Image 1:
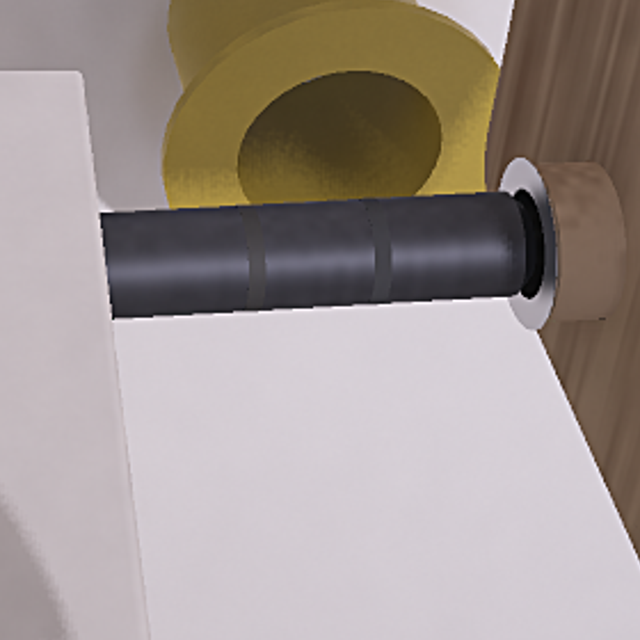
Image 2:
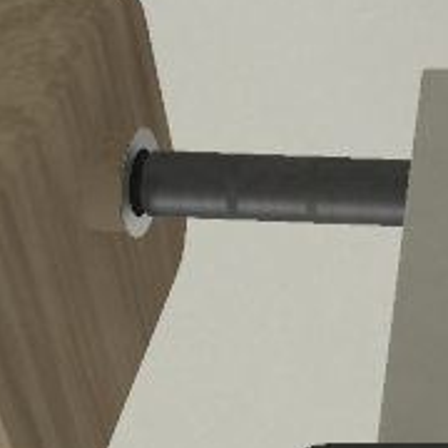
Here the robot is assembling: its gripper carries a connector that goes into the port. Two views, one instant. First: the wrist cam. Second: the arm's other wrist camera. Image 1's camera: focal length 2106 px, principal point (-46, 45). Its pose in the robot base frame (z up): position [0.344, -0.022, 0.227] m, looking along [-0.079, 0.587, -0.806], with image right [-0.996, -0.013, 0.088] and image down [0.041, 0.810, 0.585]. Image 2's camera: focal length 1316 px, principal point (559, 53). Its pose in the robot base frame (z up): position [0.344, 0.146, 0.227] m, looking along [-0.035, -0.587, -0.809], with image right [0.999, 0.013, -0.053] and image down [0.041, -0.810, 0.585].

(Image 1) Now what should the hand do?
It's lined up and straight, so push it straight in.
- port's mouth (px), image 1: (525, 243)
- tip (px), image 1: (523, 242)
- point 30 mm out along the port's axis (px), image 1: (32, 268)
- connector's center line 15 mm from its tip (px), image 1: (278, 256)
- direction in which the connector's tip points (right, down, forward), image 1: [1.00, -0.05, 0.07]
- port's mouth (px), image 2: (141, 182)
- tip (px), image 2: (142, 182)
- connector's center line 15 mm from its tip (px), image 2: (298, 188)
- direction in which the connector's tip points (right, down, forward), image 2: [-1.00, -0.03, 0.04]
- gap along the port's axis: 0 mm
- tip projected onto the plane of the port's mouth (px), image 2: (141, 182)
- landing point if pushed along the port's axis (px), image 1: (526, 242)
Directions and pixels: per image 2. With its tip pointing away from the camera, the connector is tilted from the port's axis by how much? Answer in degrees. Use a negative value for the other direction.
0
